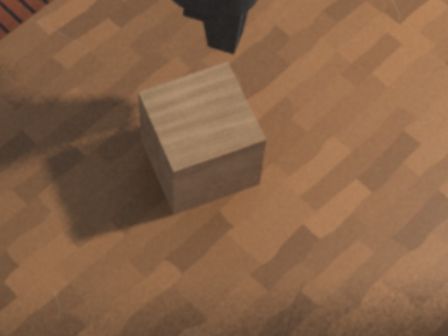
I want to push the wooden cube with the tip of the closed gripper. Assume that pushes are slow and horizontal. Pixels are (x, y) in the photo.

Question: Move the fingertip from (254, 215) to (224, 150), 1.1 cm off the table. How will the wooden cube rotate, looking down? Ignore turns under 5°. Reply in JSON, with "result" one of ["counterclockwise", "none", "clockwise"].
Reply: {"result": "counterclockwise"}

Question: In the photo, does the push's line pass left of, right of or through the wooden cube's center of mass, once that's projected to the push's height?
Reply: Right of it

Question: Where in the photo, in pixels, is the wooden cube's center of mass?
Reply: (200, 139)

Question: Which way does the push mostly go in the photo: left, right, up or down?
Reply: up
